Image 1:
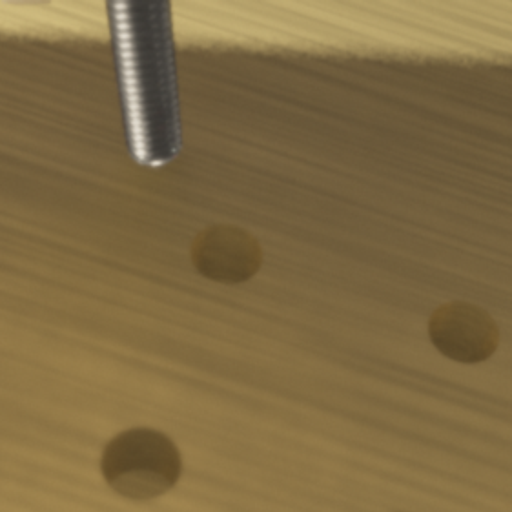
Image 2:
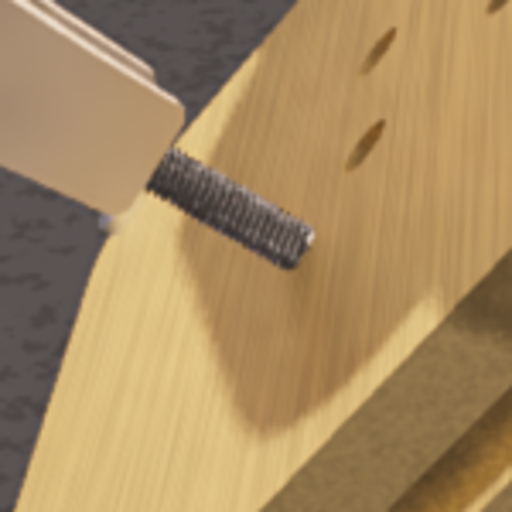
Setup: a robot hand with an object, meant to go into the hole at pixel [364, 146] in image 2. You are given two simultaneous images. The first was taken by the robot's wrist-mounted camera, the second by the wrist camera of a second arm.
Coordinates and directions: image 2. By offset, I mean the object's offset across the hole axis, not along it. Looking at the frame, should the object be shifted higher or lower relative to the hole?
Higher
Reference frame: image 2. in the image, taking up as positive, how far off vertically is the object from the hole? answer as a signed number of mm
-9.0 mm
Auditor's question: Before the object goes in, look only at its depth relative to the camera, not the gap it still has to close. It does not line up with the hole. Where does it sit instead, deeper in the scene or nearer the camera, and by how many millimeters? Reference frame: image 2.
Nearer the camera, 4.0 mm
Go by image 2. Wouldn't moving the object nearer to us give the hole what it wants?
No
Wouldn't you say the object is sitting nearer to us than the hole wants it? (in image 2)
Yes
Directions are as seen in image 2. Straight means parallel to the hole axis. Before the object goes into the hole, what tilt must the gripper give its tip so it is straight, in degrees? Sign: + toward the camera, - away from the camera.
+6°
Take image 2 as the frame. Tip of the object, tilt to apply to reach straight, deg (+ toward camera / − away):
6°
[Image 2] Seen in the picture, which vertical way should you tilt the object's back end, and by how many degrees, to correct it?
Up, 5°
